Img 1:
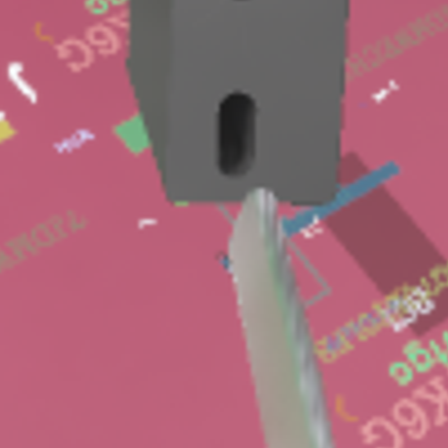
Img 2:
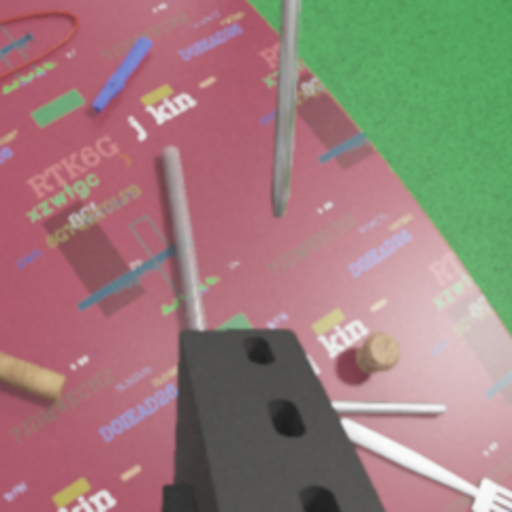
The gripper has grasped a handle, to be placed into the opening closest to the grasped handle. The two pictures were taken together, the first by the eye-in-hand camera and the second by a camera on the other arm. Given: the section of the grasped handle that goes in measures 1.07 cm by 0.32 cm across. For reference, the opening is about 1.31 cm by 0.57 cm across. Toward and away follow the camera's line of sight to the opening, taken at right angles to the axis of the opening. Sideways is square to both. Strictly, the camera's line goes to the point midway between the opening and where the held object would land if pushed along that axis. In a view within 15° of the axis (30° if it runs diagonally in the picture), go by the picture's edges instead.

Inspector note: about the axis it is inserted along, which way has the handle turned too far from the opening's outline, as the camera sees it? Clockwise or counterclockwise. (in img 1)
clockwise

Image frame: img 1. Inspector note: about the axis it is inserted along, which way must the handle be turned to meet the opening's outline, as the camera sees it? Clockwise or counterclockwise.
counterclockwise

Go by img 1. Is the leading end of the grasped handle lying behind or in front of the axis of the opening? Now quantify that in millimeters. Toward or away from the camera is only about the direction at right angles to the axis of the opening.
0.4 mm behind

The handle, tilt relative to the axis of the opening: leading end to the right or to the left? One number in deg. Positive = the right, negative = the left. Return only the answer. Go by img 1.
+4.7

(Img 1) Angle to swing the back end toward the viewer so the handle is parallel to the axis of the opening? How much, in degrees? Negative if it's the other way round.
+4.5

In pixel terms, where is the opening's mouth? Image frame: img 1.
(236, 135)

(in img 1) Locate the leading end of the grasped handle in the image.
(247, 211)

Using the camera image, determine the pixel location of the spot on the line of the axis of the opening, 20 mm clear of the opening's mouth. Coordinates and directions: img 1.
(257, 178)

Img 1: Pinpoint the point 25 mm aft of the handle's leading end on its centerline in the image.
(269, 304)

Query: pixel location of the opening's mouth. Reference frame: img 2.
(258, 350)

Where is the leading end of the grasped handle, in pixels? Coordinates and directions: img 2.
(278, 215)

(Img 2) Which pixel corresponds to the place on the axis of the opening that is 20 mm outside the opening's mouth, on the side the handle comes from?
(265, 259)

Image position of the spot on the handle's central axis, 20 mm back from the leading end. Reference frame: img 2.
(285, 113)

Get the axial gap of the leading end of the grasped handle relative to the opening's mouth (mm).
28.5

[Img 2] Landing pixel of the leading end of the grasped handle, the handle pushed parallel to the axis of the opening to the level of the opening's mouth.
(268, 346)

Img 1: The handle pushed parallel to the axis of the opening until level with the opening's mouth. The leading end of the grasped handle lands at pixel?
(218, 146)
